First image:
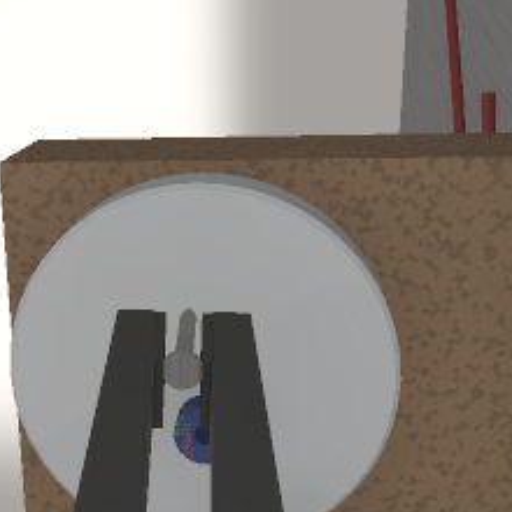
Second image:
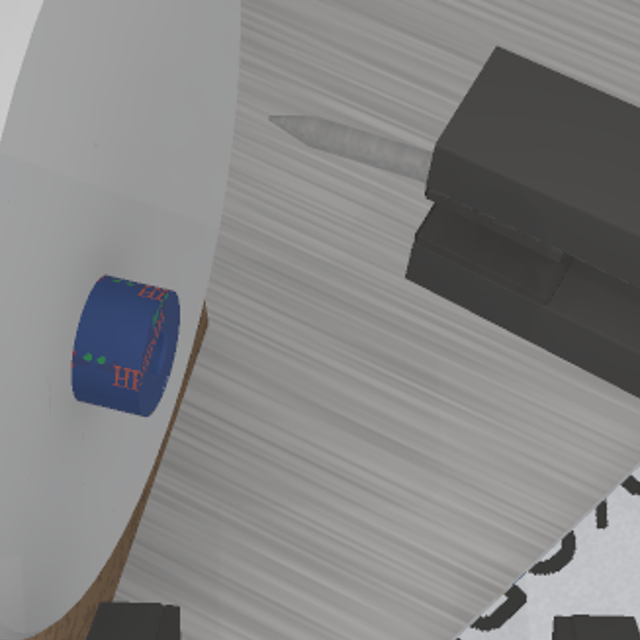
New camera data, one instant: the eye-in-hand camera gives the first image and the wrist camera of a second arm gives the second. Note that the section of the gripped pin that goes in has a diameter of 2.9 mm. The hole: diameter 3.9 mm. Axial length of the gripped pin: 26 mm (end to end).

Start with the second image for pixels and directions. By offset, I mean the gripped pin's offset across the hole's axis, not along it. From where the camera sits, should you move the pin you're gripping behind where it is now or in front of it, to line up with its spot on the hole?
In front
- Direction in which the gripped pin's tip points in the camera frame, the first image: [0.07, -0.34, 0.94]
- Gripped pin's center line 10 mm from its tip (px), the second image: [369, 148]
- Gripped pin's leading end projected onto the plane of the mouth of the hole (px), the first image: [190, 304]
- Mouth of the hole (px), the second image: [159, 354]
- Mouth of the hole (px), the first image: [204, 436]
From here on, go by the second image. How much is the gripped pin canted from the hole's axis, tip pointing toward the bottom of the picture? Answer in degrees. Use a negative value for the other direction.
-5
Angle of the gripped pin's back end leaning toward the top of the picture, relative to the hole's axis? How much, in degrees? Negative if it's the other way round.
-5
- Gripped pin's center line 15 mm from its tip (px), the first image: [185, 342]
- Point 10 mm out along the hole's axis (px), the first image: [200, 459]
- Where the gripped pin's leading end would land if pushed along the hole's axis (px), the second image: [240, 111]
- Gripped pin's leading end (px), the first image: [189, 308]
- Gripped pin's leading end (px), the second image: [269, 117]
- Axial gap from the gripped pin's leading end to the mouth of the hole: 2.9 mm
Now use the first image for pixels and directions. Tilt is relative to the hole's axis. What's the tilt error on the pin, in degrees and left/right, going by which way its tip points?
4° left
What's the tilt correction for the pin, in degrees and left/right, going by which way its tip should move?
4° right
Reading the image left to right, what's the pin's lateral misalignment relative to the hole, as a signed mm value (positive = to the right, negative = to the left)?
-8.2 mm
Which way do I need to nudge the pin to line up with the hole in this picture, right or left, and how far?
Right, 8.2 mm
